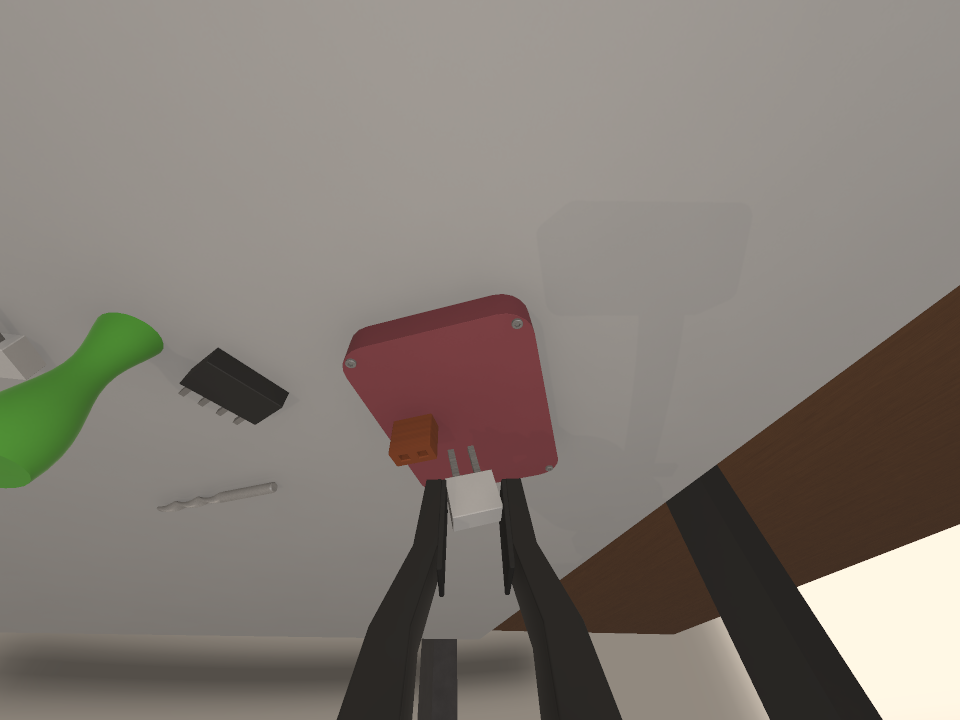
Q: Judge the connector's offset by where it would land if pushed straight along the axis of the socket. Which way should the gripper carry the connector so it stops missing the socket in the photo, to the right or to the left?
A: It should carry it to the left.
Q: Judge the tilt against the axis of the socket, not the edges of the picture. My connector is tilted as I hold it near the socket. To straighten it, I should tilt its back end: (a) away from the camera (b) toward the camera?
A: a
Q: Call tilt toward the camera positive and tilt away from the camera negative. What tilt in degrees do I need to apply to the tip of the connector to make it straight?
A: +4.7°
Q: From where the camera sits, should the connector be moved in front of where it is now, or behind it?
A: behind
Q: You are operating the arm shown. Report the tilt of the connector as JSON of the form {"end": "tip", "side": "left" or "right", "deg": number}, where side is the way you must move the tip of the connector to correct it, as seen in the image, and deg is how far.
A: {"end": "tip", "side": "right", "deg": 10.1}
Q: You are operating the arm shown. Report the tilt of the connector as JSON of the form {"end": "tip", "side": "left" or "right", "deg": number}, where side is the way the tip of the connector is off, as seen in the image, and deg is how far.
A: {"end": "tip", "side": "left", "deg": 10.1}
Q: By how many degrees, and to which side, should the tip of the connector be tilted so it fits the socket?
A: 10.1° to the right
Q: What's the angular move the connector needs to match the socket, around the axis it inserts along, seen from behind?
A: 15.9 degrees counterclockwise
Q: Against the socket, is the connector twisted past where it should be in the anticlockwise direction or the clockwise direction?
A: clockwise
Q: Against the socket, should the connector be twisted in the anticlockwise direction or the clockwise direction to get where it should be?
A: anticlockwise
